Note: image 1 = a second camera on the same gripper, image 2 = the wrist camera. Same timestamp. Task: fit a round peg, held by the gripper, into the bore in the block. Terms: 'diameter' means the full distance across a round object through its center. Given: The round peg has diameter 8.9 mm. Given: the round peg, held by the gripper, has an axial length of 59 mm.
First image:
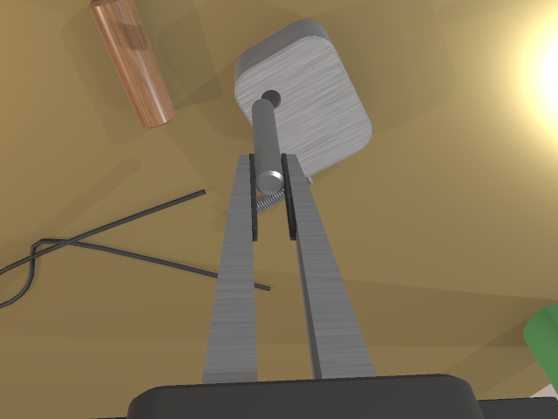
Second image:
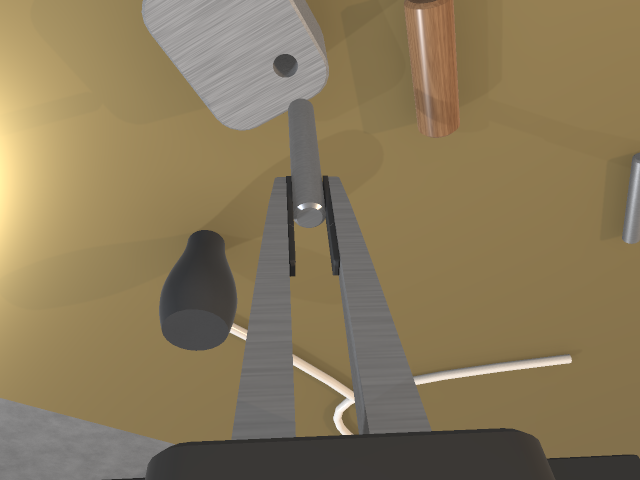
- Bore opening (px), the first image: (271, 99)
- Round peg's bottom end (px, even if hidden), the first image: (262, 108)
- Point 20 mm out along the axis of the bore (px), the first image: (273, 118)
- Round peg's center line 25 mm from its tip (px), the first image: (265, 135)
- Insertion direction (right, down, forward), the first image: [-0.07, -0.57, 0.82]
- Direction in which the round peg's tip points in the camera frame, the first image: [-0.07, -0.57, 0.82]
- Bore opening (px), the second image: (285, 65)
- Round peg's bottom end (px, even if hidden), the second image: (300, 108)
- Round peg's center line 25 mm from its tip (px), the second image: (303, 148)
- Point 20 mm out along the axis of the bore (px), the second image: (286, 91)
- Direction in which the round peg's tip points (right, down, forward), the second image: [-0.07, -0.67, 0.74]
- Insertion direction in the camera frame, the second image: [-0.07, -0.67, 0.74]
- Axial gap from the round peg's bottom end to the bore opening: 22.3 mm
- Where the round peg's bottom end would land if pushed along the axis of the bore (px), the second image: (298, 79)
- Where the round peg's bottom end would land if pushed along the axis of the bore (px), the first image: (260, 88)
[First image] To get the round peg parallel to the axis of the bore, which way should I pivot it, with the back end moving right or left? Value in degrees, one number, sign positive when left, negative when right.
0
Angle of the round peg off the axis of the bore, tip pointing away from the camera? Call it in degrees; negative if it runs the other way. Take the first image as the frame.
0
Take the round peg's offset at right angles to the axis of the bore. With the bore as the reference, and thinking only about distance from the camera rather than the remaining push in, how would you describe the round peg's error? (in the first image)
Closer to the camera than the target
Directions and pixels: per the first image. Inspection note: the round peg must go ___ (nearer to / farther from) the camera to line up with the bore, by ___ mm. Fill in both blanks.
Farther from, 5.9 mm
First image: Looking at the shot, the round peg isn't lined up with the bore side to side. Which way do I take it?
Right
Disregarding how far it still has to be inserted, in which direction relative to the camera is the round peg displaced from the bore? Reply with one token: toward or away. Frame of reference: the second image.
away
